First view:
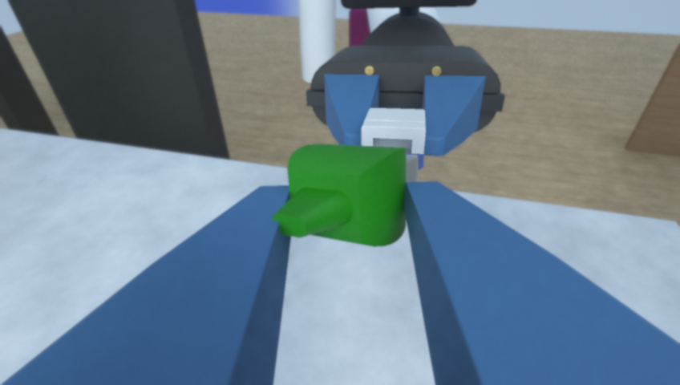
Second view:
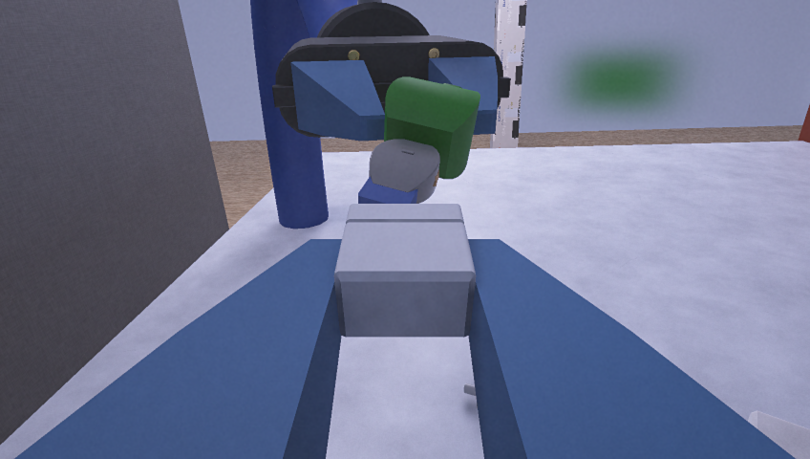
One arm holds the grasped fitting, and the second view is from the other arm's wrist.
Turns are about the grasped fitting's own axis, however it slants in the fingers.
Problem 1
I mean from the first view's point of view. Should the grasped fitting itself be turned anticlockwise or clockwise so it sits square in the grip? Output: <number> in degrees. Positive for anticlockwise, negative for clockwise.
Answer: -1
